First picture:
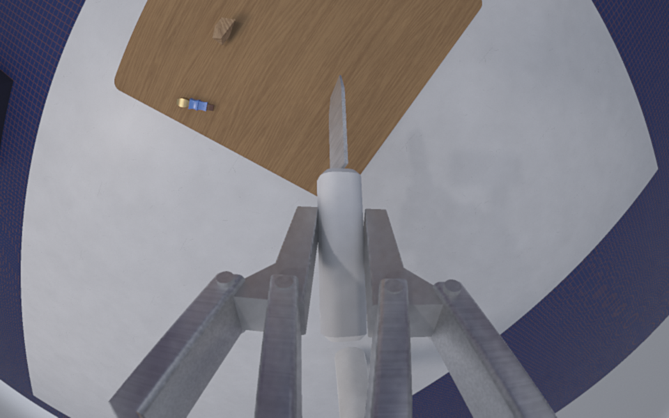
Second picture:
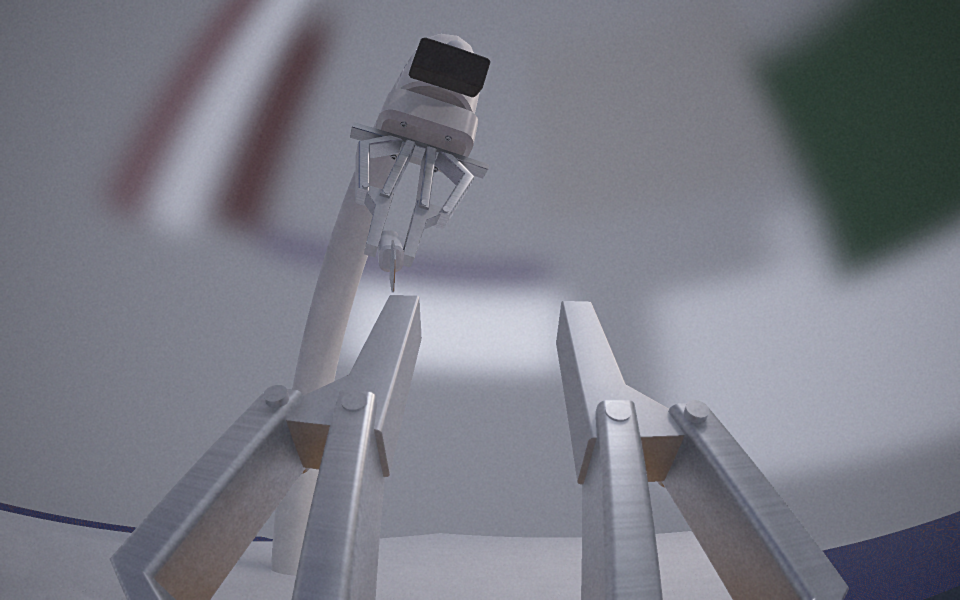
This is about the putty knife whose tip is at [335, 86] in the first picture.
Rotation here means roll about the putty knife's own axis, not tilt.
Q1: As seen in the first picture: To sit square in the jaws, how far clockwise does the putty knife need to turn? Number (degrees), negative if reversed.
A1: -13
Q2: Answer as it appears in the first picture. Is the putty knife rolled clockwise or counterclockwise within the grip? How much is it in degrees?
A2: 13° clockwise
